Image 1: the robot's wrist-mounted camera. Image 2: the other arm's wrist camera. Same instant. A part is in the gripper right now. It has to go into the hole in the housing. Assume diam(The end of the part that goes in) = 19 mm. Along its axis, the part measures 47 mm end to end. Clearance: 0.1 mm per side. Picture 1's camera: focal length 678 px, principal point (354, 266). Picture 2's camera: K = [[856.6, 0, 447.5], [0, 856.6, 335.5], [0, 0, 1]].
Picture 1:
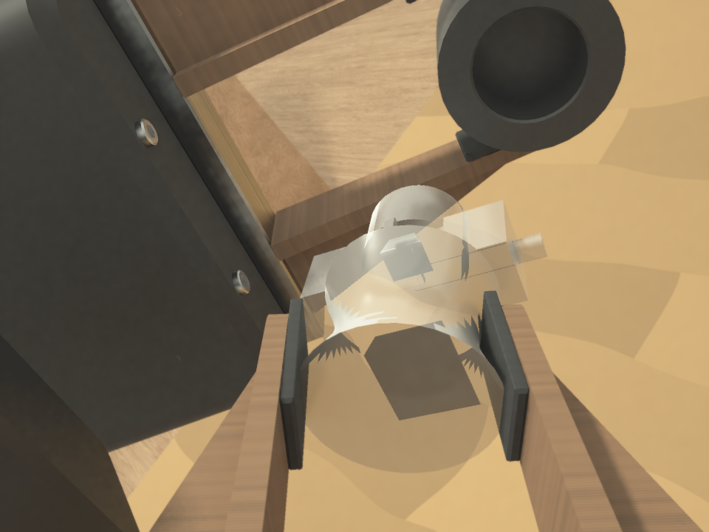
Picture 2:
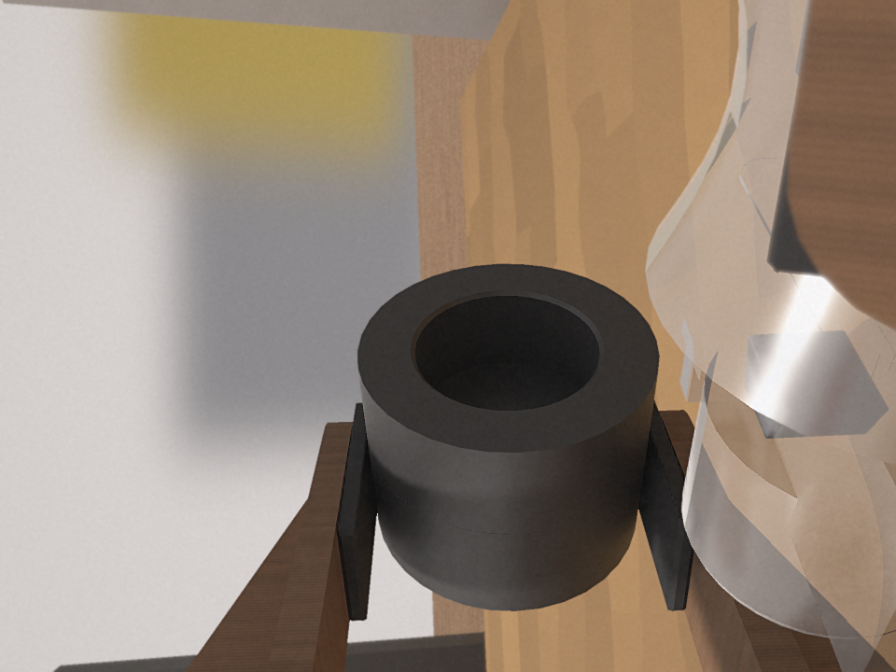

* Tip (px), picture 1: (419, 226)
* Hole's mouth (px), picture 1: (529, 67)
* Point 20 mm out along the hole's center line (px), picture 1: (546, 111)
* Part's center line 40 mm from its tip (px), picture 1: (402, 368)
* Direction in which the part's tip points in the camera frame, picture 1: [0.14, -0.56, 0.81]
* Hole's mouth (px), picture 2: (506, 345)
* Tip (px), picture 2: (808, 529)
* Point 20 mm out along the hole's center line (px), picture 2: (507, 171)
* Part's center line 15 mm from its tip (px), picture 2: (859, 387)
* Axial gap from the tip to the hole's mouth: 3 mm
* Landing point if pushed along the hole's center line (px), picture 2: (799, 556)
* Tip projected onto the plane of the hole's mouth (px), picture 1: (419, 218)
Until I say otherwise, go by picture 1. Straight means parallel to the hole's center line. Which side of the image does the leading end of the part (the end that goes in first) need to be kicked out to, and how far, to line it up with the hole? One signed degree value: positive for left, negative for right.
3°
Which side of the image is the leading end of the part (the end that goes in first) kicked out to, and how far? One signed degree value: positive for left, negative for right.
-3°
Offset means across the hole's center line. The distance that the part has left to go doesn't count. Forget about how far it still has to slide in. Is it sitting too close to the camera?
No
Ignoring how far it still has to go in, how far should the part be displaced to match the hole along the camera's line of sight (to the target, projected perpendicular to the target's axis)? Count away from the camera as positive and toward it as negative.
-26 mm
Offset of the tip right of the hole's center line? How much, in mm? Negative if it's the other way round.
-23
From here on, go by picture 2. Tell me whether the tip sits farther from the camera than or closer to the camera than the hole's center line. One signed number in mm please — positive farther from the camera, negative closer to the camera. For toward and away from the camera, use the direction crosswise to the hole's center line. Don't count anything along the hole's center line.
-21
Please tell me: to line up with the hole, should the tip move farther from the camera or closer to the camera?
Farther
